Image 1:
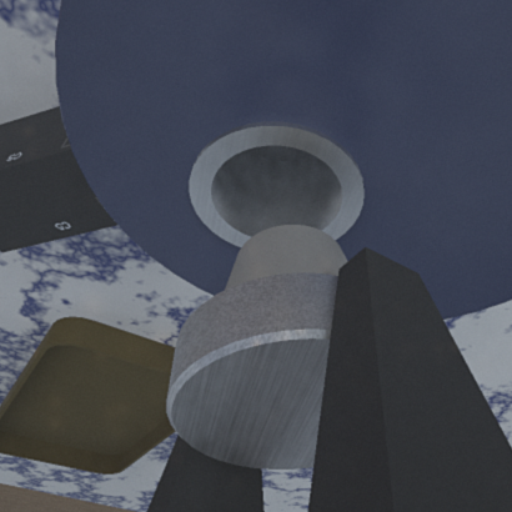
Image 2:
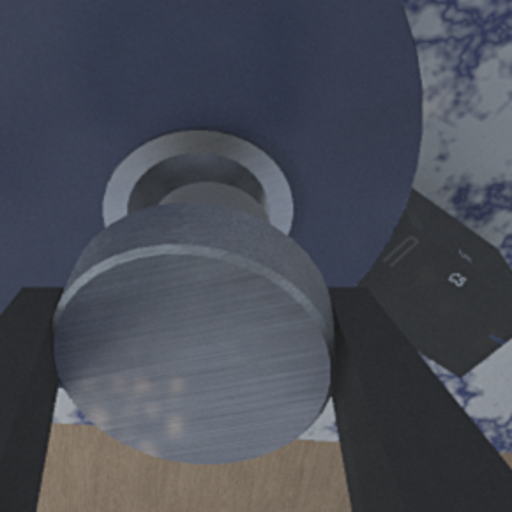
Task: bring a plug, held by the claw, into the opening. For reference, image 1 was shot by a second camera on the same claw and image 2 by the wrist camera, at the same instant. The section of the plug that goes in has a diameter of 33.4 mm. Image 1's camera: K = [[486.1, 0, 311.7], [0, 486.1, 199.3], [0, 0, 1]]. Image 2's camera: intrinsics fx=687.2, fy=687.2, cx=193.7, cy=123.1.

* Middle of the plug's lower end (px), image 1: (290, 265)
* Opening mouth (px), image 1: (277, 198)
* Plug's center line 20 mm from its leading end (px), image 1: (294, 335)
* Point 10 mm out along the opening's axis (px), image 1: (274, 226)
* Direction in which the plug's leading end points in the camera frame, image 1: [-0.08, -0.62, 0.78]
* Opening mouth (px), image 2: (198, 214)
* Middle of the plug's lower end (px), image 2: (211, 235)
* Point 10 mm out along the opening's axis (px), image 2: (198, 240)
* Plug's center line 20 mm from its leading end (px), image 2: (200, 298)
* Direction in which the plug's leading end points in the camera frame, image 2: [0.12, -0.43, 0.89]
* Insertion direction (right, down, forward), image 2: [0.00, -0.45, 0.89]
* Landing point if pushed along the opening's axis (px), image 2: (209, 190)
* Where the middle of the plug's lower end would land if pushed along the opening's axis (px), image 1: (292, 214)
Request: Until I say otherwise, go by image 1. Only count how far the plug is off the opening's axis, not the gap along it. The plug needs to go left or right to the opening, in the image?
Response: Left
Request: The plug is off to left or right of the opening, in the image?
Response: Right
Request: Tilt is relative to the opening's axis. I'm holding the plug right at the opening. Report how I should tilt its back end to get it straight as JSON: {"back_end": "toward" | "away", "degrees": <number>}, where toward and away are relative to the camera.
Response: {"back_end": "away", "degrees": 5}
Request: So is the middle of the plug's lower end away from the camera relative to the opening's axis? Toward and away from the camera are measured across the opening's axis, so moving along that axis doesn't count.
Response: Yes
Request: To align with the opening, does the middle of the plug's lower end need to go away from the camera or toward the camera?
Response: Toward
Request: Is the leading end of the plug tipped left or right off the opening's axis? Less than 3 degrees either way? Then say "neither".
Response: Left
